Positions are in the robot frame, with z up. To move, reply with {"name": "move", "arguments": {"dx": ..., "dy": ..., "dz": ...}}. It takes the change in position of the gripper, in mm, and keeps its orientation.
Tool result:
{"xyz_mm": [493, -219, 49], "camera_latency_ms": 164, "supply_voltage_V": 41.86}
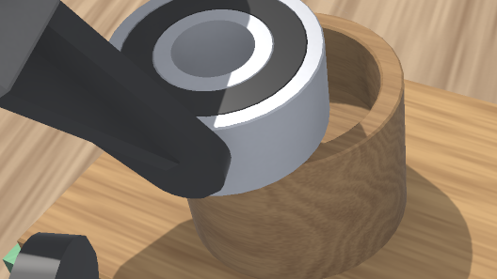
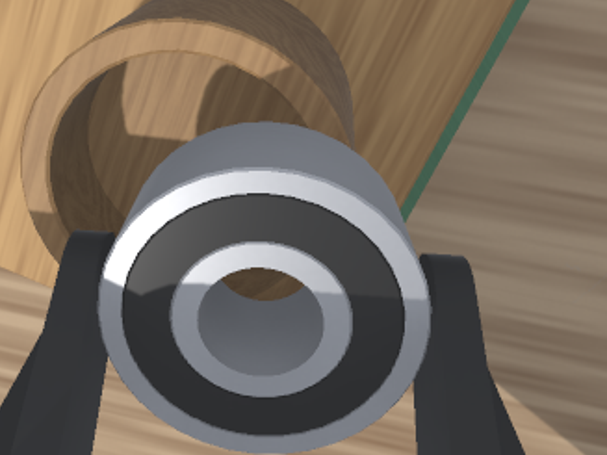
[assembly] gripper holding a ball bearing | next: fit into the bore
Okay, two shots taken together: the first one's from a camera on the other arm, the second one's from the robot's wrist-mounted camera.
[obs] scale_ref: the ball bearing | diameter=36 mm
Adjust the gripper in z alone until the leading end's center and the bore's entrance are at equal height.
{"name": "move", "arguments": {"dx": 0, "dy": 0, "dz": -2}}
